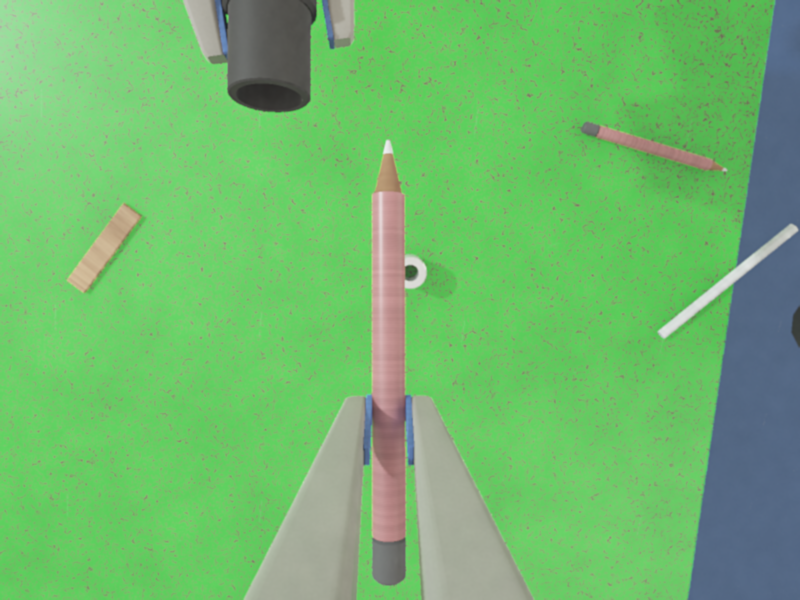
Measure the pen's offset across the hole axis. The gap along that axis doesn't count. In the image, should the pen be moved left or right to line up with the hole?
Left

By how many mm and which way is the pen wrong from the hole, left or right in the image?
30.5 mm right

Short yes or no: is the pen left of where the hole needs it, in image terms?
No
